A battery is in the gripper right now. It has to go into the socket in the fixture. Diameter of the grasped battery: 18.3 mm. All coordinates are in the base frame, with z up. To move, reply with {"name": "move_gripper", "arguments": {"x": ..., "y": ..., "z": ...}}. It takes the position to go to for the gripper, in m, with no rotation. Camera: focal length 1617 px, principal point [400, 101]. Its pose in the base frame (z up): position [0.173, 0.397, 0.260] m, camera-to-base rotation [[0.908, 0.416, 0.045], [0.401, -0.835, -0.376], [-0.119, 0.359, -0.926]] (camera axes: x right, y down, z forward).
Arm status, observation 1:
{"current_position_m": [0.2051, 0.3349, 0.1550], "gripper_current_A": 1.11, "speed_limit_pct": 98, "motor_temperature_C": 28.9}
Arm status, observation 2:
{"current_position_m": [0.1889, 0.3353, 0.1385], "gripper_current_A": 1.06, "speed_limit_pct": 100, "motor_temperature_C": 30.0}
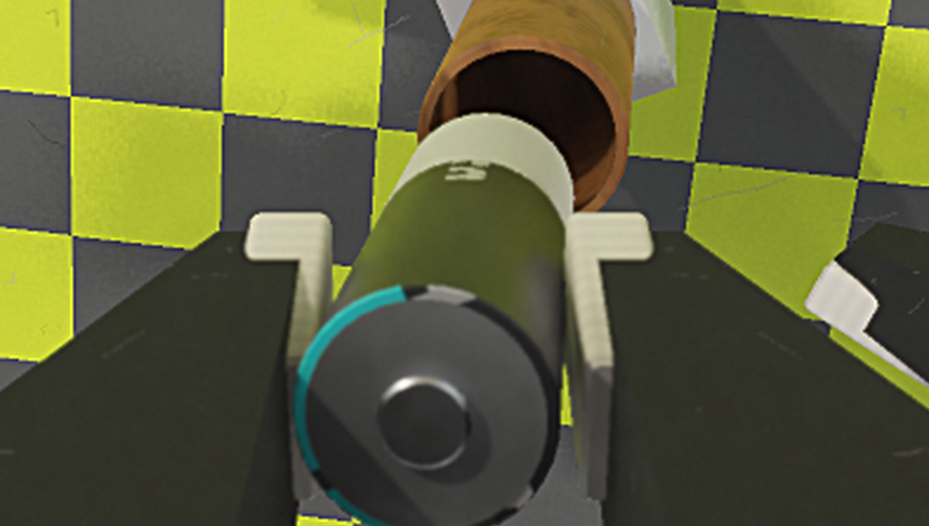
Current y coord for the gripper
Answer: 0.3353
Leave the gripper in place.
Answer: {"name": "move_gripper", "arguments": {"x": 0.1889, "y": 0.3353, "z": 0.1385}}
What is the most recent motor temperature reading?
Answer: 30.0 C
